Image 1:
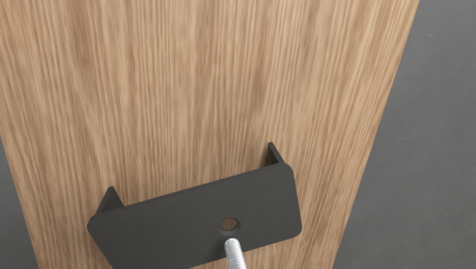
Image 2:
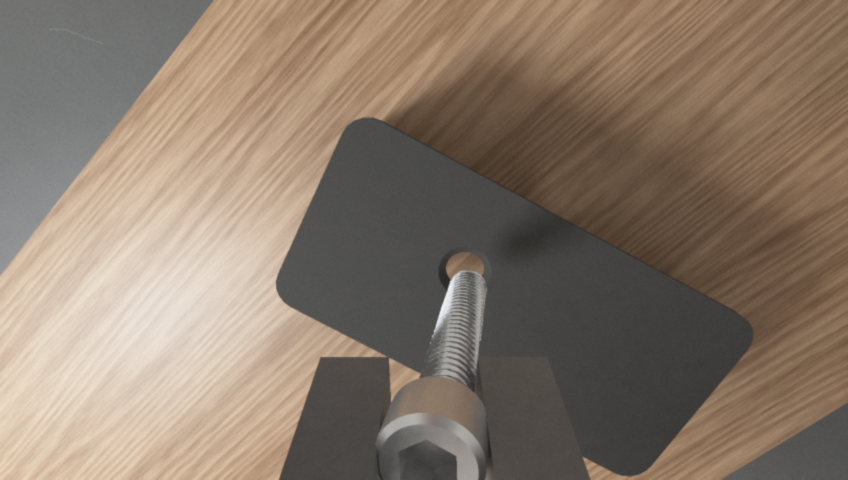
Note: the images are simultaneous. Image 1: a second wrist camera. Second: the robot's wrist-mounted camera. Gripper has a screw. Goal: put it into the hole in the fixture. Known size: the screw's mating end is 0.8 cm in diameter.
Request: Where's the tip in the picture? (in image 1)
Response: (231, 243)

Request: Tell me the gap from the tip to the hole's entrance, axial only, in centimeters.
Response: 1.10

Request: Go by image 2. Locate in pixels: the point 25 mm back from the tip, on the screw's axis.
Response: (456, 339)

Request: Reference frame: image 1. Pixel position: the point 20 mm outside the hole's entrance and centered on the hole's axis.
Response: (234, 256)

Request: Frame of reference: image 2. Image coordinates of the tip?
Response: (468, 286)

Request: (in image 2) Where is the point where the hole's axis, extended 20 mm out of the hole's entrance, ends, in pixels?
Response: (464, 305)

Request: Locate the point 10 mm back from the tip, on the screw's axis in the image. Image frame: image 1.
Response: (235, 259)

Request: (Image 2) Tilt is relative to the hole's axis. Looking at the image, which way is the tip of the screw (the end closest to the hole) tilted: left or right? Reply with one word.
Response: right

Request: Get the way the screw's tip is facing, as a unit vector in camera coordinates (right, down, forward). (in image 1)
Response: [-0.21, -0.36, 0.91]

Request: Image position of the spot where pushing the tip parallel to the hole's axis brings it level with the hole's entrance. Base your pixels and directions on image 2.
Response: (468, 269)

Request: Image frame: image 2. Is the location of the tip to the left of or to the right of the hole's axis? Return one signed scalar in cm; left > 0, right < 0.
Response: -0.08

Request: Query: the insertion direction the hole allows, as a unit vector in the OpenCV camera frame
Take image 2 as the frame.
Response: [0.09, -0.27, 0.96]

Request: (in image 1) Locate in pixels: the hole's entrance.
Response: (229, 226)

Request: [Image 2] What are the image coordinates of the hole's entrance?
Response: (464, 272)

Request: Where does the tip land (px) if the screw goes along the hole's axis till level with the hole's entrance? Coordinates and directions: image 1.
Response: (229, 228)
